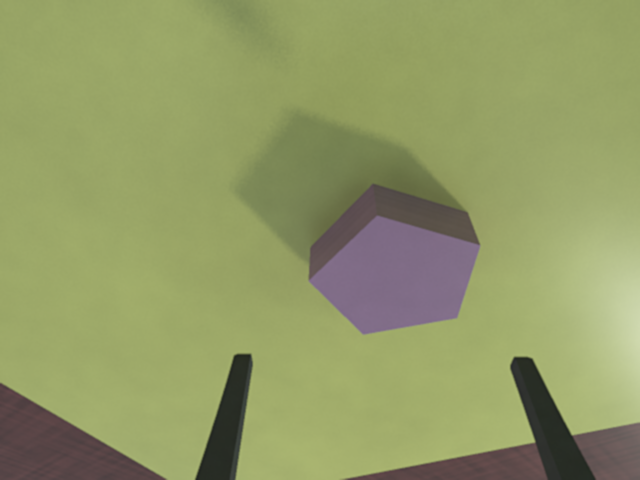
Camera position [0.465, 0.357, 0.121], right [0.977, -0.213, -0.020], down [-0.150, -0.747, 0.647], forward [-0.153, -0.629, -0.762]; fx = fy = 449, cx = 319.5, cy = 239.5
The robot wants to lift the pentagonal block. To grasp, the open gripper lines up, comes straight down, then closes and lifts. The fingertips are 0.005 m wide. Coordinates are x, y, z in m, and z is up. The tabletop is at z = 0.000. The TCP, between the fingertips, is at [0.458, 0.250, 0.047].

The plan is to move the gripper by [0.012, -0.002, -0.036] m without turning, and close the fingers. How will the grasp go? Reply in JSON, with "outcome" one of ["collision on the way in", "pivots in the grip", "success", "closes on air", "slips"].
{"outcome": "success"}

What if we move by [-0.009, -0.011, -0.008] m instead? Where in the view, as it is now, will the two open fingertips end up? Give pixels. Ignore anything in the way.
[238, 360] and [471, 363]

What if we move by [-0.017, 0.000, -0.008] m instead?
[202, 341] and [444, 344]

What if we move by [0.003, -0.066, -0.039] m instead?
[317, 370] and [483, 372]
